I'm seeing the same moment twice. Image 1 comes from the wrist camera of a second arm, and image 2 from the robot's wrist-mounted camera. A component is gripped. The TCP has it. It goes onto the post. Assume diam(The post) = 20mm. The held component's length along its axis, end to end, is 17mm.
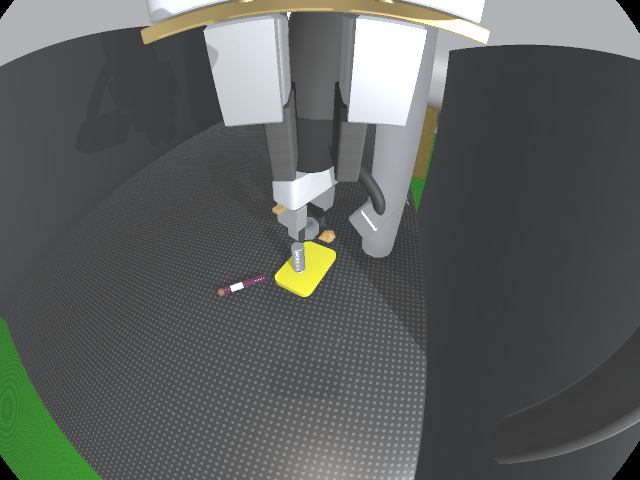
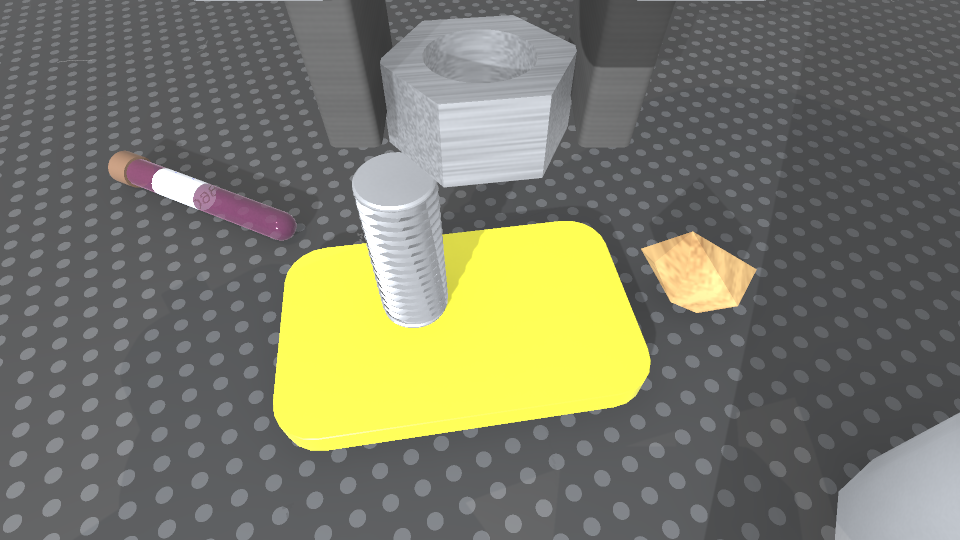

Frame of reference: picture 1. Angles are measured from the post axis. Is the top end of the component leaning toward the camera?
No
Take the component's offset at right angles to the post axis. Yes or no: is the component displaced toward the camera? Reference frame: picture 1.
No
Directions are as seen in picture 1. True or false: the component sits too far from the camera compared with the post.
True
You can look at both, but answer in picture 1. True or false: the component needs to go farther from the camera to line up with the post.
False
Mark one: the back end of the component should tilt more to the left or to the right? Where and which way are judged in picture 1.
right
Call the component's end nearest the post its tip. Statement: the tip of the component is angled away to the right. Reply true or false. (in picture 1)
true
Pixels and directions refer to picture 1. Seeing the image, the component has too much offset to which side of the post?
The right
